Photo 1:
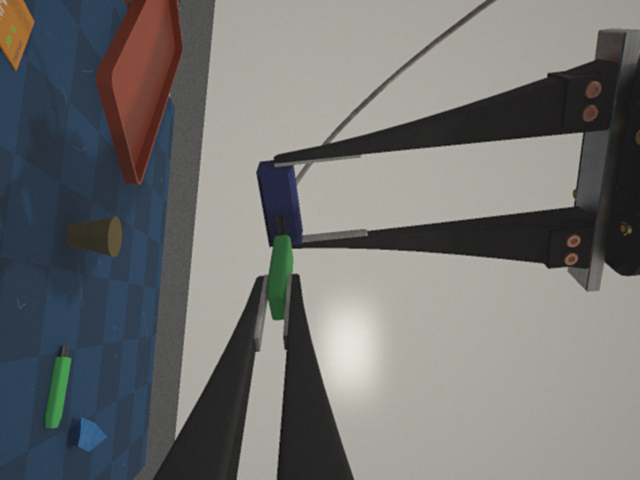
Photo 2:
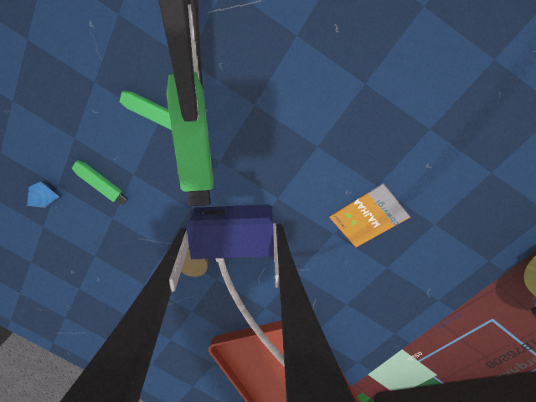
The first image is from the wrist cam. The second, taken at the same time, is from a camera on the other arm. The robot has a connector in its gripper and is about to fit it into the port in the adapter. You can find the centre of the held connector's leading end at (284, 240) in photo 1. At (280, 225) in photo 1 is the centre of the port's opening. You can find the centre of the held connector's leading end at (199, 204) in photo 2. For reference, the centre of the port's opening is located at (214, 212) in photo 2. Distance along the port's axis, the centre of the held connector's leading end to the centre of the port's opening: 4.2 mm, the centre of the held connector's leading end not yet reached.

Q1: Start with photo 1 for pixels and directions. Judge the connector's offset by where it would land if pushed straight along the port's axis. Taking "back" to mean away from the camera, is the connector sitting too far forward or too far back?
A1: too far back

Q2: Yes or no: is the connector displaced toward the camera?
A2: No

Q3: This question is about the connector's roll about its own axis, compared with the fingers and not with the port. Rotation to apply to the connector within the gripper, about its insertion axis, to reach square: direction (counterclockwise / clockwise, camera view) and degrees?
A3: clockwise, 4.2°

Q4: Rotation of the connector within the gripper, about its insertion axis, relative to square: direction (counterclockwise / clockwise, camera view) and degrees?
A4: counterclockwise, 4.2°

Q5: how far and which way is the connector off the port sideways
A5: 2 mm right
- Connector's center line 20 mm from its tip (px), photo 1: (282, 265)
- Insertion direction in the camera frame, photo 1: [-0.02, -0.43, 0.90]
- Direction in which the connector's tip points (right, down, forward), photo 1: [-0.02, -0.43, 0.90]
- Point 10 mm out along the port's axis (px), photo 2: (211, 188)
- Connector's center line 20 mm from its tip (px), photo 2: (193, 153)
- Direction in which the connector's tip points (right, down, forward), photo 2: [0.04, 0.89, 0.45]
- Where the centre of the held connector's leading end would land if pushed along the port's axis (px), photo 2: (201, 214)
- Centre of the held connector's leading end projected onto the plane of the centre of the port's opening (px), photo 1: (285, 236)
